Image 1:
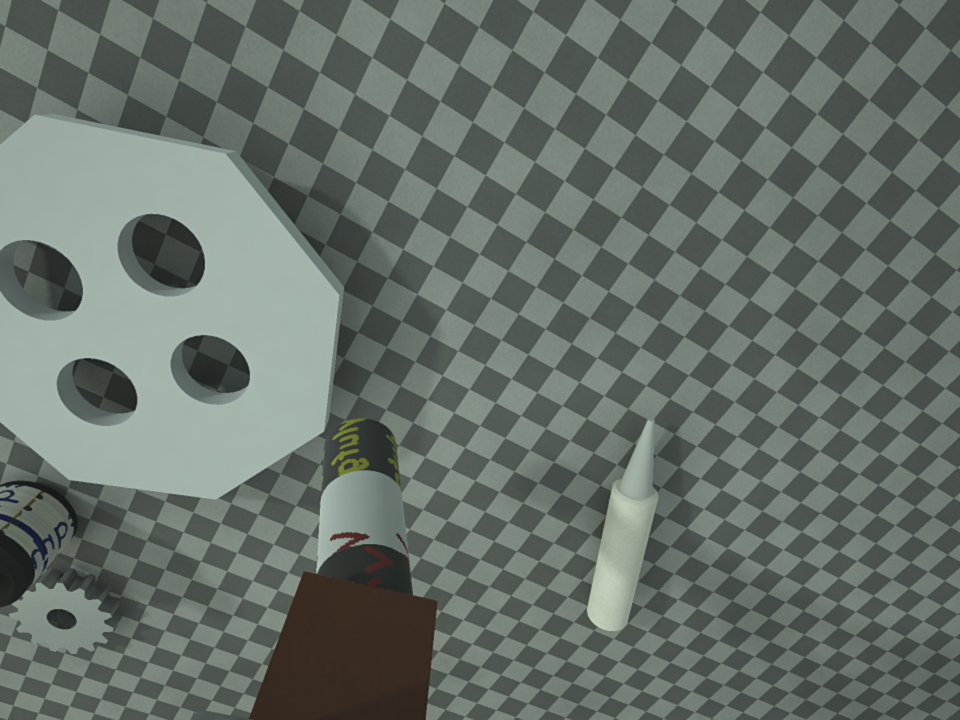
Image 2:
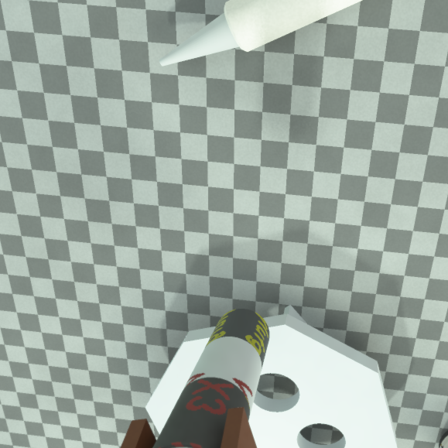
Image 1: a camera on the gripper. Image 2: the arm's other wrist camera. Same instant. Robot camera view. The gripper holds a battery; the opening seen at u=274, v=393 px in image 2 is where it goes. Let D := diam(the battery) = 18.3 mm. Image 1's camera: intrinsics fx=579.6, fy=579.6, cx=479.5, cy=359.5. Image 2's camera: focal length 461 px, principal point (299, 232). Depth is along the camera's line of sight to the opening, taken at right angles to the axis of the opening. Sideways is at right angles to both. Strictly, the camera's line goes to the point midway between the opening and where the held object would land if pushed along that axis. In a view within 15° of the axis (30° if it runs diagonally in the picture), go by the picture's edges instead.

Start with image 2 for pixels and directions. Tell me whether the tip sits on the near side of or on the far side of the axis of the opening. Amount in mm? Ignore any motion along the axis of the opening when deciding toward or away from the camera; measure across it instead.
Near side, 42 mm
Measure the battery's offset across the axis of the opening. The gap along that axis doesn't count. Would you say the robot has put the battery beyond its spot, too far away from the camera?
No
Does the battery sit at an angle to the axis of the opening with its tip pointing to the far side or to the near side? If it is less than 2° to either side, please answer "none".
Far side
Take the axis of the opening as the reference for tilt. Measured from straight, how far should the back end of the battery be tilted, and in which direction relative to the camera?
11°, away from the camera
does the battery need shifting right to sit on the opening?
yes
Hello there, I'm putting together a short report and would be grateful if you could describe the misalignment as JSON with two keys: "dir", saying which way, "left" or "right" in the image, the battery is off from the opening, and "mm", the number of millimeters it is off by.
{"dir": "left", "mm": 16}
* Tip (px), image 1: (360, 446)
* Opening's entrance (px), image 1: (210, 370)
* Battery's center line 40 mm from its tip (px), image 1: (363, 570)
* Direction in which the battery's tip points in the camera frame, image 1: [-0.19, -0.50, 0.85]
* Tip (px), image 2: (242, 333)
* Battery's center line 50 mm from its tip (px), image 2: (205, 432)
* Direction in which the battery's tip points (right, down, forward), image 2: [0.06, -0.25, 0.97]
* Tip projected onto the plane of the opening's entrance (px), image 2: (252, 302)
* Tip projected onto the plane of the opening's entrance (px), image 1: (370, 411)
